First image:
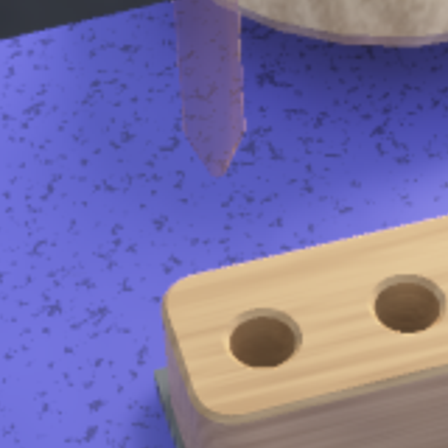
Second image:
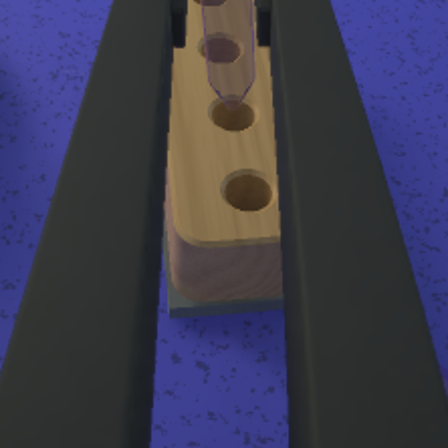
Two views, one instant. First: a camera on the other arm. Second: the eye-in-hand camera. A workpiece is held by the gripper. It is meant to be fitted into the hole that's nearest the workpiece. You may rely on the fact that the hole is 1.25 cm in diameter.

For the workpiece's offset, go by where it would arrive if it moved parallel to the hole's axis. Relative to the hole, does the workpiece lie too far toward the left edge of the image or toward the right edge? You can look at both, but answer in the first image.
It lies too far toward the left edge.
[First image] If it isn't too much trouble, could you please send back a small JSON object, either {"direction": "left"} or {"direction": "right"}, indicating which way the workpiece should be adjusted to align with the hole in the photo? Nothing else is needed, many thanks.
{"direction": "right"}
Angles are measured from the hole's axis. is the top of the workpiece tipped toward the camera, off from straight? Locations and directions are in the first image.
no
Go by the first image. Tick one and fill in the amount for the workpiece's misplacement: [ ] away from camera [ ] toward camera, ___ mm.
Away from camera, 6 mm
